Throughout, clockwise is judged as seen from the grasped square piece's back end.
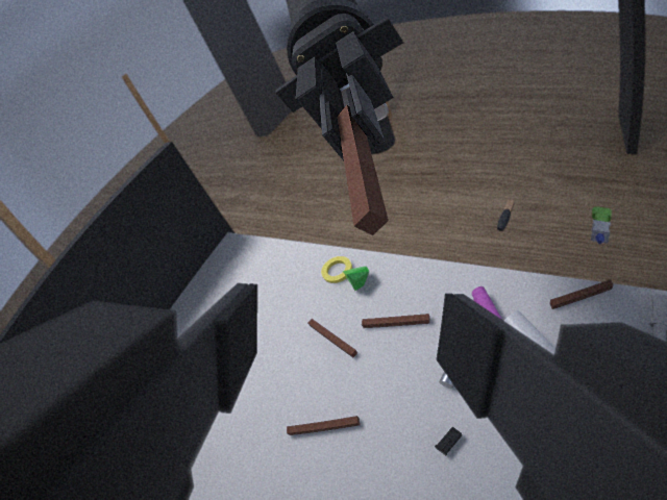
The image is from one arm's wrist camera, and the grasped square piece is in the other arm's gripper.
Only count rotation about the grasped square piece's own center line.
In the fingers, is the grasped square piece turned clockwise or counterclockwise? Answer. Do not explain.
clockwise
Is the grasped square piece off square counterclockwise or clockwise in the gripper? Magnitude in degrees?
20° clockwise
